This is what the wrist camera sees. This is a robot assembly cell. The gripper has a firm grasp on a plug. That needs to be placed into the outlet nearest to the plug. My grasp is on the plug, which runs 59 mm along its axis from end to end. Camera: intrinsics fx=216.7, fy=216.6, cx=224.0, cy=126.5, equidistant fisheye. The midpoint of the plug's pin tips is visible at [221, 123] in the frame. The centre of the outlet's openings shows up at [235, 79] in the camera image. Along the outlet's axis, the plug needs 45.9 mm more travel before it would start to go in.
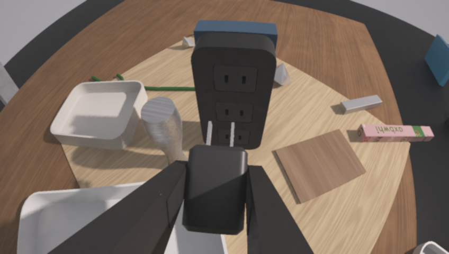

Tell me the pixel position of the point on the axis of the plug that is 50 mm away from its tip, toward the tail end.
[214, 214]
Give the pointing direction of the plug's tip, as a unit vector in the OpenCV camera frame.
[0.07, -0.93, 0.35]
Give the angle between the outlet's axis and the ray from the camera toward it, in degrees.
40°
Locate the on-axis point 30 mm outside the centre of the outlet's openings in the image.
[232, 110]
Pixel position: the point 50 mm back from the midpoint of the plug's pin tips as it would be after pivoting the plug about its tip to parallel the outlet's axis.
[210, 211]
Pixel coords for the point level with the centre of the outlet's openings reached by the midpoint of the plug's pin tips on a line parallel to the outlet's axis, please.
[228, 72]
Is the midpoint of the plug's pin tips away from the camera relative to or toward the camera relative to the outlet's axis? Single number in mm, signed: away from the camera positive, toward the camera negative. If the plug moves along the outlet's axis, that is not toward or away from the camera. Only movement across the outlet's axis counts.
-5.8
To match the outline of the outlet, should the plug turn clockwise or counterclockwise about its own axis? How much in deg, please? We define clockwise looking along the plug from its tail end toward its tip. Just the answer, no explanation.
0°
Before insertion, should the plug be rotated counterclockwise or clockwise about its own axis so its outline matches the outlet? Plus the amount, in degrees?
0°
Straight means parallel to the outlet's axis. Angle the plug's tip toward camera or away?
away
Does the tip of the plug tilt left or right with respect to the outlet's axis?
Left
